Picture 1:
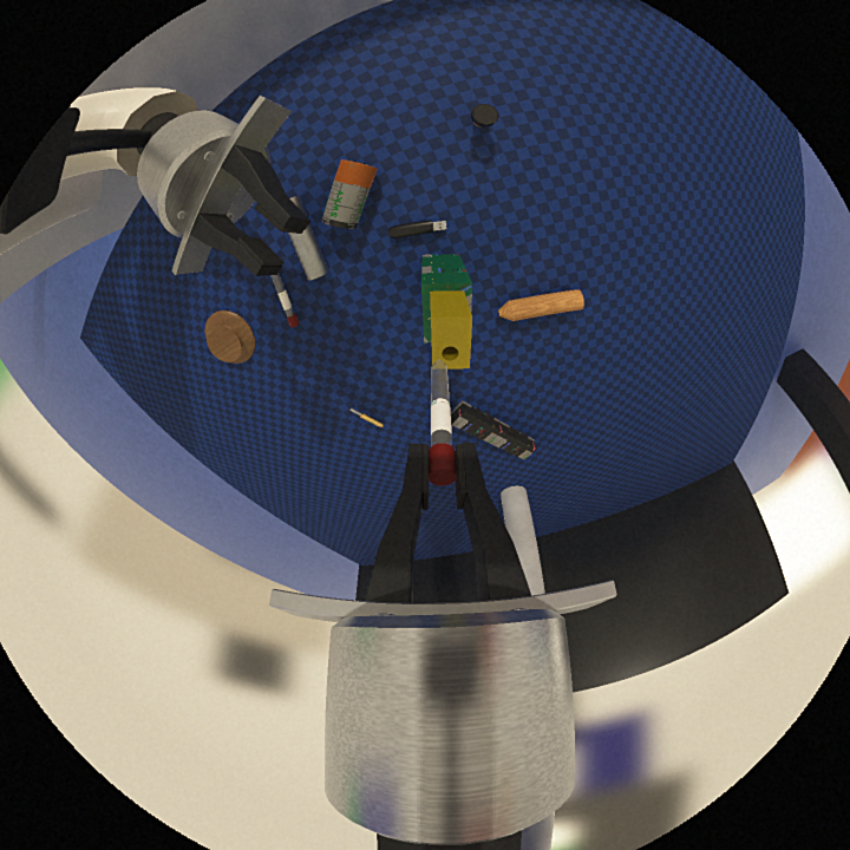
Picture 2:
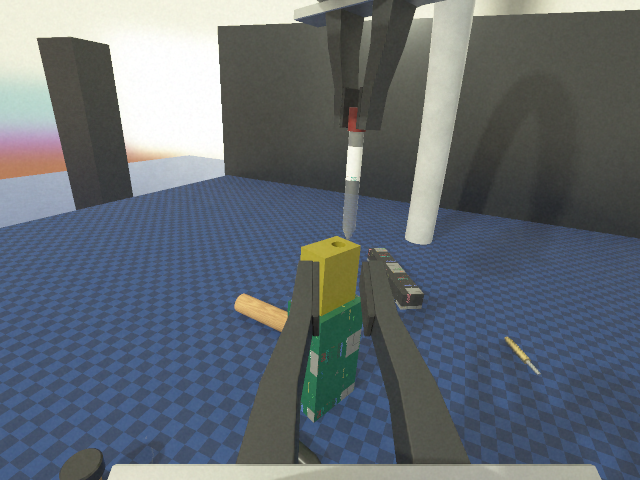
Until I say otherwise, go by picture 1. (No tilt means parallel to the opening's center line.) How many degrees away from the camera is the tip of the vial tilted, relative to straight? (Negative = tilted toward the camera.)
2.5°
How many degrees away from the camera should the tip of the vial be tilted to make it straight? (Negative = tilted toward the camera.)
-2.5°
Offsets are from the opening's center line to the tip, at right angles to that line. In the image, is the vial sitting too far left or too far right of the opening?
Left
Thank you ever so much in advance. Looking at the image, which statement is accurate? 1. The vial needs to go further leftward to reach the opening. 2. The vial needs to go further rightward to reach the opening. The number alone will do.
2
